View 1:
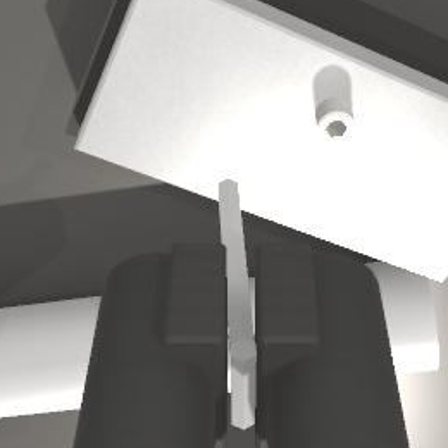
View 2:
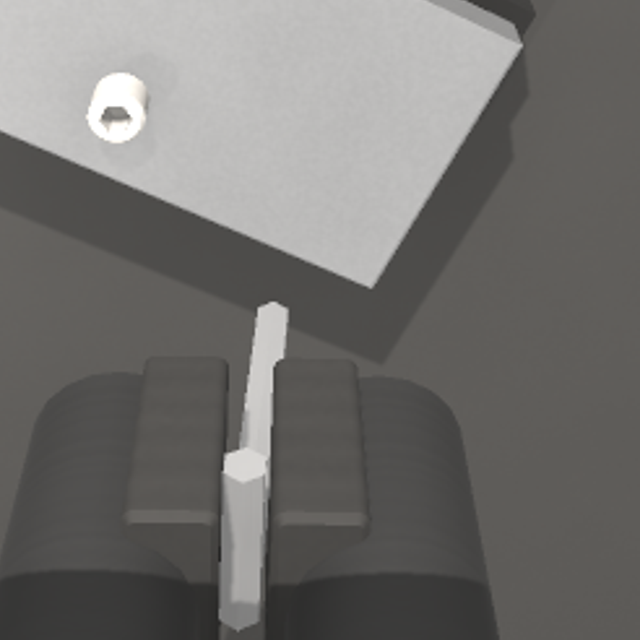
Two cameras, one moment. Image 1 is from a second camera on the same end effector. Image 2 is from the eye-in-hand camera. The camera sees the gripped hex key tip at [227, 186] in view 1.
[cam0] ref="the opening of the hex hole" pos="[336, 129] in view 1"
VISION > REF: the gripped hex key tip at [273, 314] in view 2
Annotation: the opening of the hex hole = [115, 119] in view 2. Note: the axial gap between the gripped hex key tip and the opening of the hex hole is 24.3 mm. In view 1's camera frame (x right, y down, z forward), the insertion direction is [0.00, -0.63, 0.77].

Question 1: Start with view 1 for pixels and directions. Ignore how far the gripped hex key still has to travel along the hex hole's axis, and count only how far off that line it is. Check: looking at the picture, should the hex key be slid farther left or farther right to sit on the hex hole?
Farther right

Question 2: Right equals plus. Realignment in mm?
17 mm

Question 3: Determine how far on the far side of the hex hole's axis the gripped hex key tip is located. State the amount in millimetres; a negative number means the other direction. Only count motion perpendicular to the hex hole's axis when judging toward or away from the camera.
-8

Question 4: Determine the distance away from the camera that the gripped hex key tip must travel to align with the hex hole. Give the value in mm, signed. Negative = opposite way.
8

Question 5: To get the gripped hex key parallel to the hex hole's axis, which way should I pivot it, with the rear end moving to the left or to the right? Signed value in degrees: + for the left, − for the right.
4

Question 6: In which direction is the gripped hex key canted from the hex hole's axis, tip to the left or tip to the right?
Left

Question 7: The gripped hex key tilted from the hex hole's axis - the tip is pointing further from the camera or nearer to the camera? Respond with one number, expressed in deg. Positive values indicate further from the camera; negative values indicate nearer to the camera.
-2

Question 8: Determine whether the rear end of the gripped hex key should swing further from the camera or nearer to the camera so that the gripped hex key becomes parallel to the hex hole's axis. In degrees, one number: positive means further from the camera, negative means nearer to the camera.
-2
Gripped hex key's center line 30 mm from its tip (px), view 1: [242, 354]
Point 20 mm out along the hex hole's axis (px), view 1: [348, 203]
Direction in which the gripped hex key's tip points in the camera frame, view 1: [-0.07, -0.65, 0.75]
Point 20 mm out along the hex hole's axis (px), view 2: [88, 226]
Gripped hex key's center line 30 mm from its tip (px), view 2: [241, 583]
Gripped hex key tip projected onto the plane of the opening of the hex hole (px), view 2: [274, 173]
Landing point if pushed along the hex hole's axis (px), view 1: [229, 96]

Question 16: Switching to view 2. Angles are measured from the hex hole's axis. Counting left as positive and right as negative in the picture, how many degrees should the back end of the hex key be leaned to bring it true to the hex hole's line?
-4°

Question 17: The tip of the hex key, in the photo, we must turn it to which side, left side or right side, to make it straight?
left
